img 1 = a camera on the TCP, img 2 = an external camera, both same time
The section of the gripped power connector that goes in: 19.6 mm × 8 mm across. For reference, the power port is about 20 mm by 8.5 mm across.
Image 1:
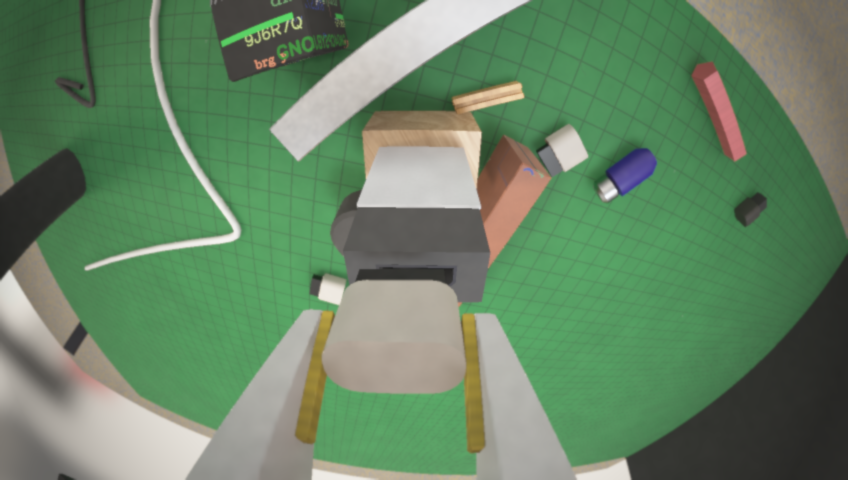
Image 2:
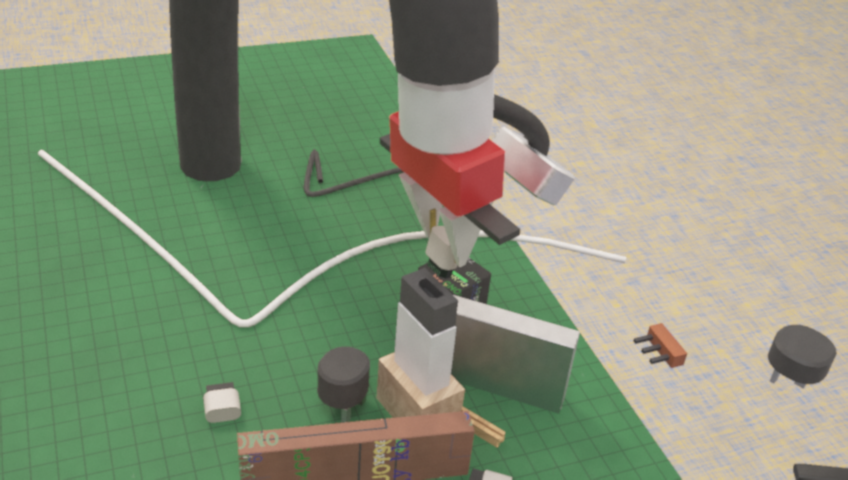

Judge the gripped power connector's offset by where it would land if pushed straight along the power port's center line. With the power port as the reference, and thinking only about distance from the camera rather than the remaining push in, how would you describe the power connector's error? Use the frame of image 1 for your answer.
Closer to the camera than the target
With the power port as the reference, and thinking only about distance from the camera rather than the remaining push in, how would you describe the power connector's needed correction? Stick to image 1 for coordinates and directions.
Further from the camera
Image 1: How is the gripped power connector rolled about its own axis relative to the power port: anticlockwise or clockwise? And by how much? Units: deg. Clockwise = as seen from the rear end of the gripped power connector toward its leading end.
1 deg anticlockwise
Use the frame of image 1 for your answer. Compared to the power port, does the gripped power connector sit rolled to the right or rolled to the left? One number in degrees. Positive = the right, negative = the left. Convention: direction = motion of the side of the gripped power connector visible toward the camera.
-1
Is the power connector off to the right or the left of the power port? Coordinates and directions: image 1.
It's off to the left.
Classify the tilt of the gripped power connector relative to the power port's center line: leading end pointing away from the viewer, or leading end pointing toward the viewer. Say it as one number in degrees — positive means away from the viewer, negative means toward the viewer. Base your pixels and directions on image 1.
10
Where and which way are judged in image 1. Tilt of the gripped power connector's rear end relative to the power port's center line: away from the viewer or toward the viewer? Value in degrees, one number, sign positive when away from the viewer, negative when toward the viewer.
-10
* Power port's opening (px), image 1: (416, 279)
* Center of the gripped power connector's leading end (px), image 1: (402, 283)
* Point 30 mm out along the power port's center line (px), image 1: (412, 375)
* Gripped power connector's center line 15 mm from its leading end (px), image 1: (397, 324)
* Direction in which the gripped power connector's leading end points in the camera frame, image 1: [0.00, -0.43, 0.90]
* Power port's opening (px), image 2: (429, 288)
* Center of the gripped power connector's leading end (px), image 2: (437, 270)
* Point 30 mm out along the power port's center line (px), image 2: (433, 252)
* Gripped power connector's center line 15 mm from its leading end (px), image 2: (443, 251)
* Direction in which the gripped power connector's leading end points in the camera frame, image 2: [-0.22, 0.83, 0.51]
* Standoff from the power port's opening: 10 mm
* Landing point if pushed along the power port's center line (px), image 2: (436, 281)
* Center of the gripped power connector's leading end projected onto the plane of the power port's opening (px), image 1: (404, 256)
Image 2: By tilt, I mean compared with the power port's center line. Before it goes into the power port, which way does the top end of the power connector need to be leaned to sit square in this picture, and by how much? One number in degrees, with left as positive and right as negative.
8°
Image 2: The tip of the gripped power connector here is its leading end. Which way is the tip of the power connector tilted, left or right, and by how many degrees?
Left, 8 degrees
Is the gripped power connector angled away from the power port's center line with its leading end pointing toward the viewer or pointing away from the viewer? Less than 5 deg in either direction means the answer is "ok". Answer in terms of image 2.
Toward
